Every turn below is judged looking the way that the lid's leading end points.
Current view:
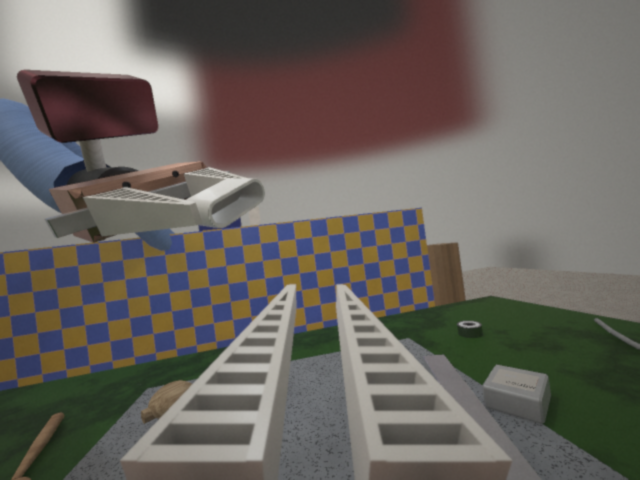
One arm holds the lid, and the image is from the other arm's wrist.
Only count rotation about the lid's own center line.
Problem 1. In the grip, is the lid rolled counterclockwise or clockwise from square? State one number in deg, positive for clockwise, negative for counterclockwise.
9
